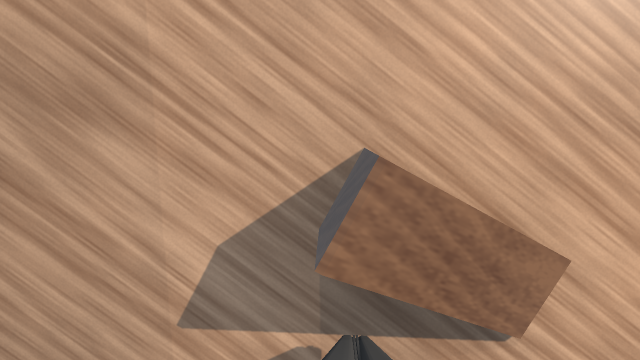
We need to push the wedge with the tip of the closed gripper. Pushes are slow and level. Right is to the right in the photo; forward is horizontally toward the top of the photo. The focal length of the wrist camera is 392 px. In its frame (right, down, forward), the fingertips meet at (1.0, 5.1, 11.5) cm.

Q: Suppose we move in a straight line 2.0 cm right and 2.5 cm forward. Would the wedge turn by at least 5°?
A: Yes.

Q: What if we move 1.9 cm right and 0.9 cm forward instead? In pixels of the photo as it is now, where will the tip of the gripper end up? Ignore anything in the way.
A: (420, 323)

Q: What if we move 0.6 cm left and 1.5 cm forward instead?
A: (332, 304)
